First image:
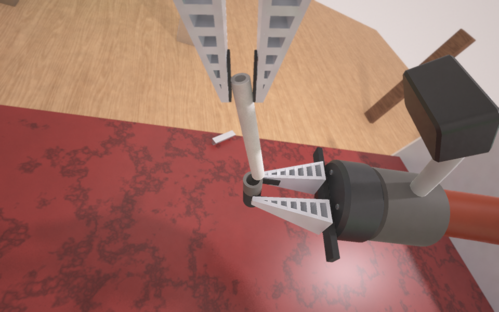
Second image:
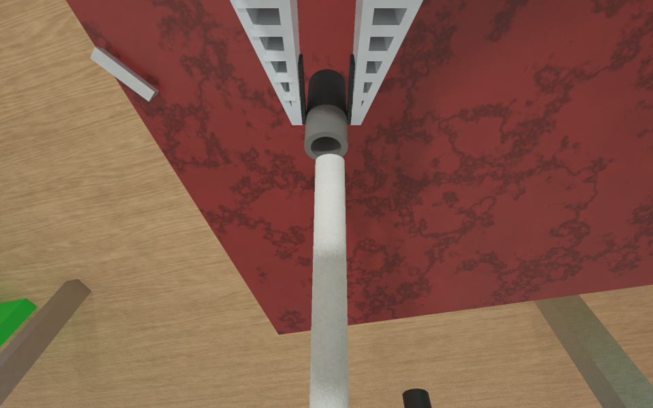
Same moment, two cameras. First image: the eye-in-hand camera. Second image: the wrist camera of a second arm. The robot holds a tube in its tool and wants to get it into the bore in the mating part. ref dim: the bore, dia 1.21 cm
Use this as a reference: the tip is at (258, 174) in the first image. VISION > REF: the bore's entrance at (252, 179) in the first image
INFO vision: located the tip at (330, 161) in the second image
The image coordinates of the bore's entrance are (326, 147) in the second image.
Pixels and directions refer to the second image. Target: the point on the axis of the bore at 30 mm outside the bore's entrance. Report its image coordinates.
(324, 213)

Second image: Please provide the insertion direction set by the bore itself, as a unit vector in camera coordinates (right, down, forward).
[0.01, -0.85, 0.53]

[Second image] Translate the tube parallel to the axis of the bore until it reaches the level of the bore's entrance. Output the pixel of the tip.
(330, 140)

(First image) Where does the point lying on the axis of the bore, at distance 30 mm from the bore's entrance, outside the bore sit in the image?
(254, 158)

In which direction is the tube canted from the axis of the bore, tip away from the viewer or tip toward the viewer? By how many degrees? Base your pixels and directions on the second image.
toward, 9.0 degrees

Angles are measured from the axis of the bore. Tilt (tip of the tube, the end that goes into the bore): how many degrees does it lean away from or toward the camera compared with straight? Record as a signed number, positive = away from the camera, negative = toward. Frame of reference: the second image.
-9.0°

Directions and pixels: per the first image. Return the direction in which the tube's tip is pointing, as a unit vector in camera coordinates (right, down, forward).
[0.13, 0.61, 0.78]

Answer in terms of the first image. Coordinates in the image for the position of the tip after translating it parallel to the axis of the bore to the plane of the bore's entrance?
(257, 181)

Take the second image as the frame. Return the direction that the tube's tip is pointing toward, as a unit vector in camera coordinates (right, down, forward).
[0.01, -0.92, 0.39]

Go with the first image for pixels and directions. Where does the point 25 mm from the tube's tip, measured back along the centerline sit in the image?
(254, 156)

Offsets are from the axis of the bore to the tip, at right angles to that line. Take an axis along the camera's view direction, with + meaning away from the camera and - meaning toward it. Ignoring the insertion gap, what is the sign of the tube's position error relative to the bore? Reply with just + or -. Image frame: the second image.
-

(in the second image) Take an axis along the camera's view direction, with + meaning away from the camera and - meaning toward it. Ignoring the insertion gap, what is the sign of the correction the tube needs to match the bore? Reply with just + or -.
+

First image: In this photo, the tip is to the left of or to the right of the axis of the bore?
right

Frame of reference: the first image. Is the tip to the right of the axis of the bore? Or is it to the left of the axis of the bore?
right

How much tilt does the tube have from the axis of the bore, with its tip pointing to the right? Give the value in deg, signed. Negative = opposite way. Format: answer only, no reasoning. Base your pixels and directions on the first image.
9.0
